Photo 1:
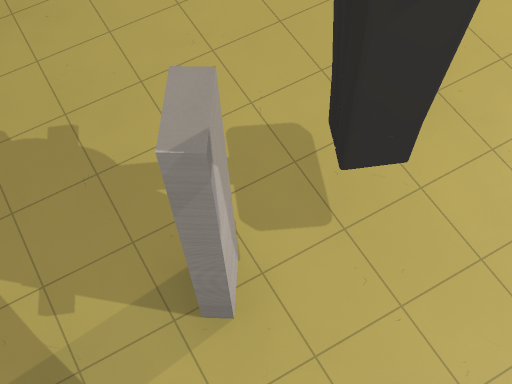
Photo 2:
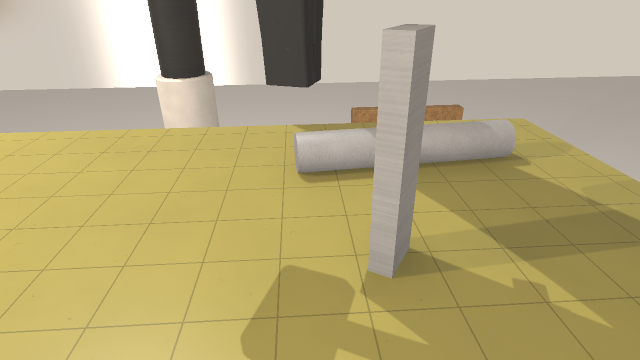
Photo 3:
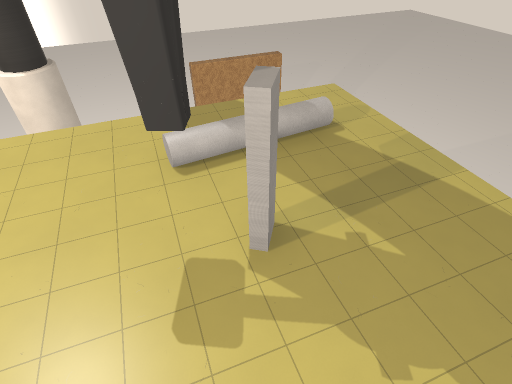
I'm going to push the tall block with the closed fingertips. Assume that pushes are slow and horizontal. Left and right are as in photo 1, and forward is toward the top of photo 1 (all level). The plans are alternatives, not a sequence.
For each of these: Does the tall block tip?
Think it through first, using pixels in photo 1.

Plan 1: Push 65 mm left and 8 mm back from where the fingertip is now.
Center of mass: [207, 216]
Path: [367, 139] to [167, 164]
The push is 99 mm up, and the edge of the base is 8 mm past the center of mass.
Tipping takes table friction over about 0.1, and most tables have more.
Answer: Yes.

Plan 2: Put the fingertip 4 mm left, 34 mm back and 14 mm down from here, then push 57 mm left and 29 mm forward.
Center of mass: [207, 216]
Path: [361, 252] to [187, 179]
The push is 85 mm up, and the edge of the base is 8 mm past the center of mass.
Tipping takes table friction over about 0.1, and most tables have more.
Answer: Yes.
